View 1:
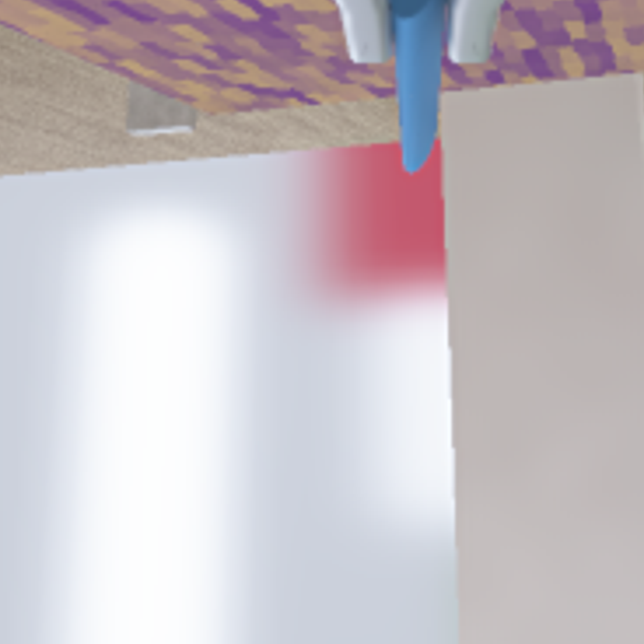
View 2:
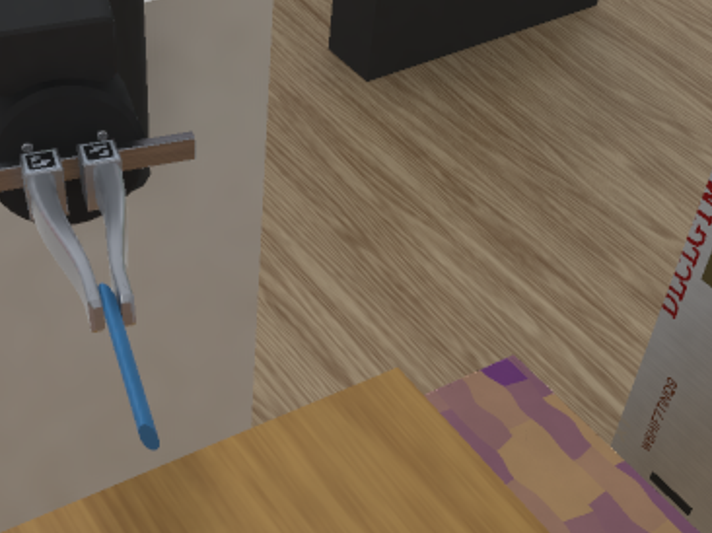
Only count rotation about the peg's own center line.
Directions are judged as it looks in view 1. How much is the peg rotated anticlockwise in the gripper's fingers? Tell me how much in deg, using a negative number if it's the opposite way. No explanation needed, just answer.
-17

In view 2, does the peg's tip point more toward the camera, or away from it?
toward

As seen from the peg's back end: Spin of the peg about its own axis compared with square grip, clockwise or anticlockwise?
clockwise
